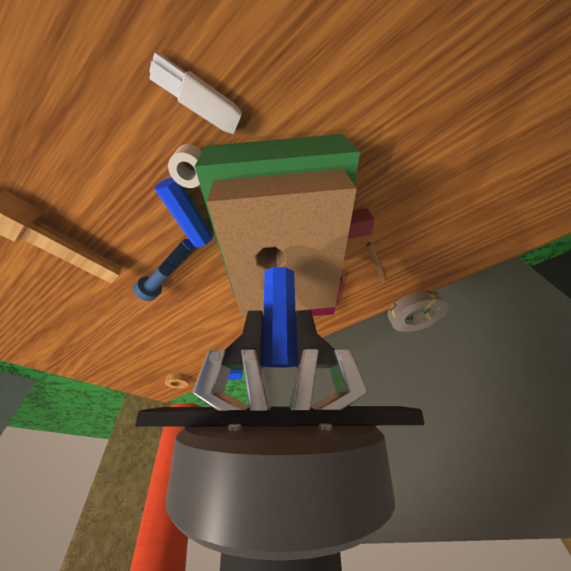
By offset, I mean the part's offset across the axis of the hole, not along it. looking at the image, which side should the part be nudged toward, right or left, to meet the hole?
left
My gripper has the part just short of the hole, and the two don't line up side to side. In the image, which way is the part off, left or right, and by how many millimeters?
Right, 4.3 mm
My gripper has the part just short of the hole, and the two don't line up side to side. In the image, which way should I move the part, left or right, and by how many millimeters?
Left, 4.3 mm
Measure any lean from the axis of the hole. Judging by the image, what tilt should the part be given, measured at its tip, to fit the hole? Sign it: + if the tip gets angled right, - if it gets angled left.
-5°
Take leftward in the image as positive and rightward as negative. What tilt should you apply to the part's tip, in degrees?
5°
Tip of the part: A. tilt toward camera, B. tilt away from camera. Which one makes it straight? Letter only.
B
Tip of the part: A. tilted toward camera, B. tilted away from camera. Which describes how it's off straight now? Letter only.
A
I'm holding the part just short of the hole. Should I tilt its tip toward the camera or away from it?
Away from the camera.
